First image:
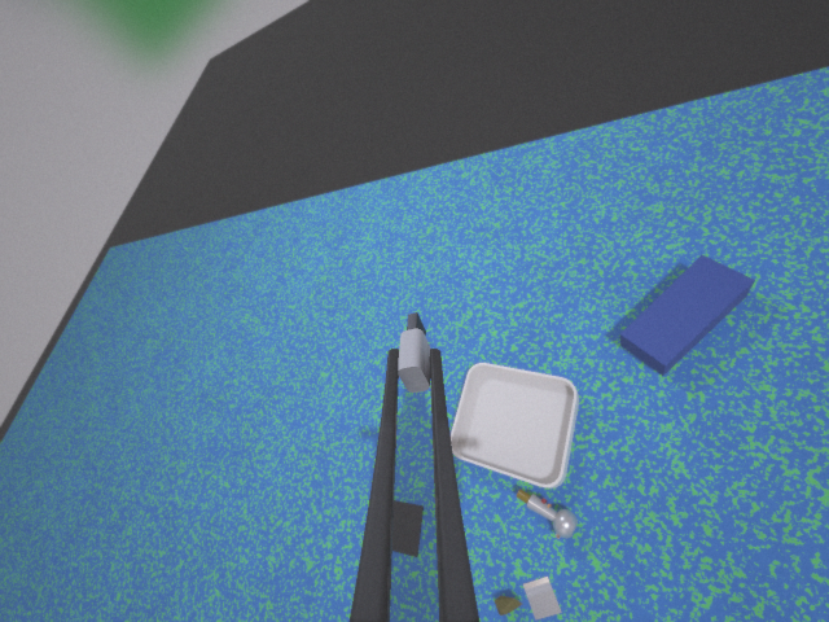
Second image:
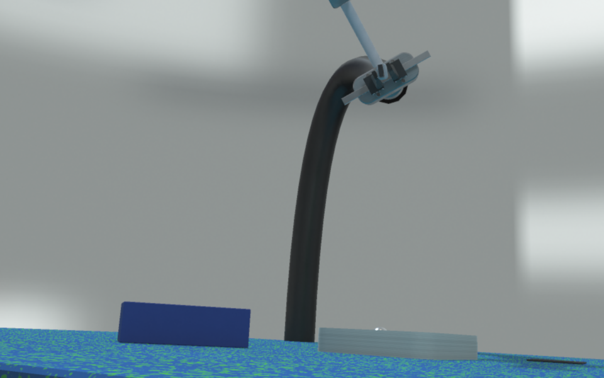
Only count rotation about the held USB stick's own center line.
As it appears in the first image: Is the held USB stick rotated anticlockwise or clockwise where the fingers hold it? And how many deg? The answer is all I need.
20° anticlockwise
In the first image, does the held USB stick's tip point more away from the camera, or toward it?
away
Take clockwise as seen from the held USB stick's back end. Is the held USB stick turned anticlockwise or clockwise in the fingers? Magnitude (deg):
20° anticlockwise
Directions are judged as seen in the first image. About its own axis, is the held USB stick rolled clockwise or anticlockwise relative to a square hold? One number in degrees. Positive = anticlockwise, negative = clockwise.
20
